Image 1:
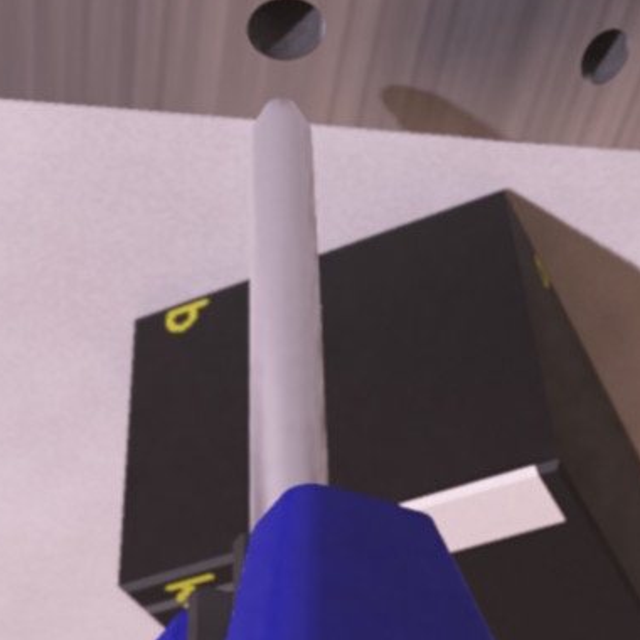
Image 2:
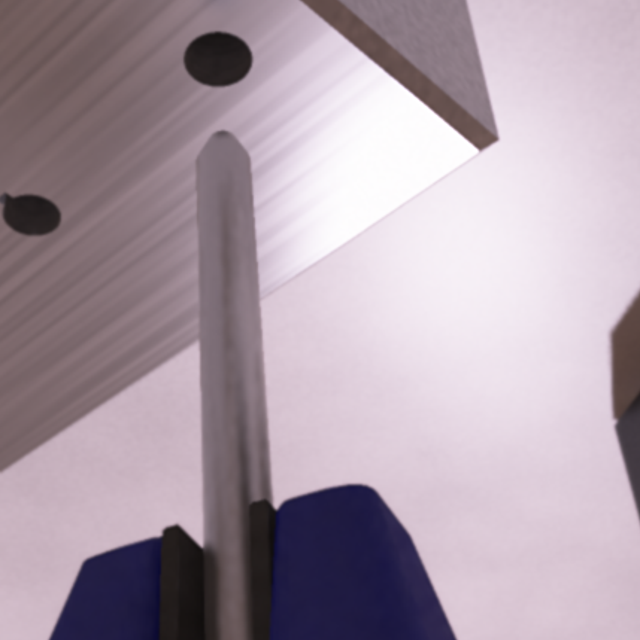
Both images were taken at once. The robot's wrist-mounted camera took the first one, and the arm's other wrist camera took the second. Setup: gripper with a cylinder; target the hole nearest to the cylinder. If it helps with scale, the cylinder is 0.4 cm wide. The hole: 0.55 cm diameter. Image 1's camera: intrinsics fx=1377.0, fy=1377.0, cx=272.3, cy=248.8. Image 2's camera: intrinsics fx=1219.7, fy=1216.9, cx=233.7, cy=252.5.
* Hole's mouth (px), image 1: (285, 29)
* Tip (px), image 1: (280, 110)
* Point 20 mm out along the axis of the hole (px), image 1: (295, 229)
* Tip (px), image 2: (222, 141)
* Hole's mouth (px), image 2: (218, 59)
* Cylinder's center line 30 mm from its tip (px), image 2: (236, 478)
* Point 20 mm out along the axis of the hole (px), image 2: (217, 239)
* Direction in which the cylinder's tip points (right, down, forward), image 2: [-0.03, -0.71, 0.70]
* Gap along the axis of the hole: 9.2 mm
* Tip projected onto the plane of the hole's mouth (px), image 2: (222, 65)
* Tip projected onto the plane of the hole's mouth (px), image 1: (277, 26)
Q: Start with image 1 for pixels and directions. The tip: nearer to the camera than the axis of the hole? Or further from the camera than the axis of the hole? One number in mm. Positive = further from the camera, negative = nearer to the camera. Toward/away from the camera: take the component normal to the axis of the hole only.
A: -0.3
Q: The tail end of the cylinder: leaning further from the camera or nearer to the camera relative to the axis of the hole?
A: Further
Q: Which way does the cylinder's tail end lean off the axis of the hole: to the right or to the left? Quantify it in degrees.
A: Left, 1°
